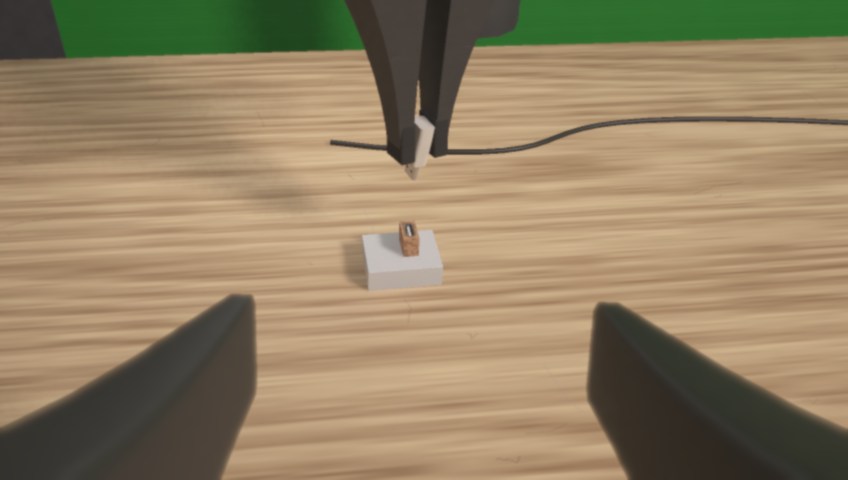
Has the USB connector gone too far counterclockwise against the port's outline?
Yes
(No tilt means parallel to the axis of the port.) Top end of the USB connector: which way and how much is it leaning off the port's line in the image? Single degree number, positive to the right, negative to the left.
10°
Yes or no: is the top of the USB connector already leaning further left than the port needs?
no
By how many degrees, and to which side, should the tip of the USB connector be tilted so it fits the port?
10° to the right
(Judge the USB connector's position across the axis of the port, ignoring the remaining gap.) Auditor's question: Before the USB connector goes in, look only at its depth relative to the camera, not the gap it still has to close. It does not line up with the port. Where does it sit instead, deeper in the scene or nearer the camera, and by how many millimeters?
Deeper in the scene, 1.9 mm
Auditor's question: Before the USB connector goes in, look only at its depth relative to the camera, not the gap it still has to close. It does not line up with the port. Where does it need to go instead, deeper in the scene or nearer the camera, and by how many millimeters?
Nearer the camera, 1.9 mm
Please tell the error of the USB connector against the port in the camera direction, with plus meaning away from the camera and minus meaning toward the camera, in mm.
+1.9 mm
